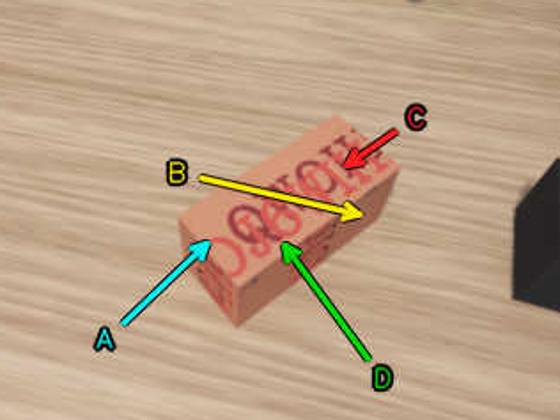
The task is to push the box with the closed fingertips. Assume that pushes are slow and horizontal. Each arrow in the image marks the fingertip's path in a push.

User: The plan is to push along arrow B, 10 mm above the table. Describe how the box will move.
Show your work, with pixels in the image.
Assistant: The push goes from (201, 178) to (358, 214).
In the image, it goes mostly right.
The center of mass is at (287, 217). Projected to the push's height, it's at (286, 228).
The push's line passes above the center of mass.
Pushing right, above the center of mass, turns it clockwise.
Answer: It slides, and turns clockwise by about 45° (seen from above).
